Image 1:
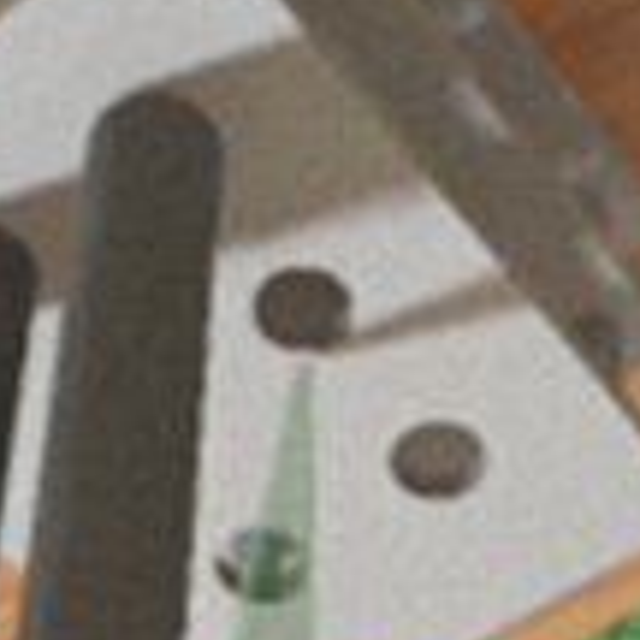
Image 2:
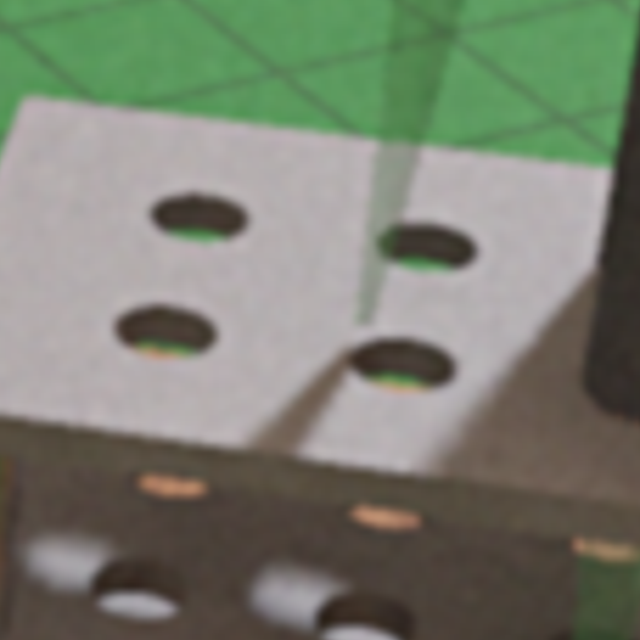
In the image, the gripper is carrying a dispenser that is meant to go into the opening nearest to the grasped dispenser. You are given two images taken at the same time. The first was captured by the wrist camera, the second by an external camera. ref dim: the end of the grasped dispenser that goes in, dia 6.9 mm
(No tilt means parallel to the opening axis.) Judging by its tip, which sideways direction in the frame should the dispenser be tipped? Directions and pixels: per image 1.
Left

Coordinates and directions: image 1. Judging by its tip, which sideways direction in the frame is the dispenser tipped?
Right

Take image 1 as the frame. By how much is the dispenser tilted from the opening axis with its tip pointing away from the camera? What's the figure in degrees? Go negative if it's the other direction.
+1

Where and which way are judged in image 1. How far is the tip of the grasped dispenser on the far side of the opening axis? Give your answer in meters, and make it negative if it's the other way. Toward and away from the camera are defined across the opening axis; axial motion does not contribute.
+0.004

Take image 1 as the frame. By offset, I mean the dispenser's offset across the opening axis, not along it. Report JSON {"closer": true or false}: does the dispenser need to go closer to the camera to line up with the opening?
{"closer": true}
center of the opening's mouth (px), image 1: [302, 310]
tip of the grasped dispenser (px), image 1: [305, 368]
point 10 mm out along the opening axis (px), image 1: [300, 386]
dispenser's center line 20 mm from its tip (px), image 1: [286, 524]
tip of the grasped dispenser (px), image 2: [363, 321]
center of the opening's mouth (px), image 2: [403, 364]
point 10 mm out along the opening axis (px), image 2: [421, 245]
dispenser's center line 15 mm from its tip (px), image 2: [400, 139]
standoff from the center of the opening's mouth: 0.002 m
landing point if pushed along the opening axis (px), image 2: [361, 341]
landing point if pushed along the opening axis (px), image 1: [305, 355]

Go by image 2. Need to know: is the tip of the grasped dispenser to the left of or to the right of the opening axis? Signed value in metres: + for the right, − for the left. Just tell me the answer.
-0.003
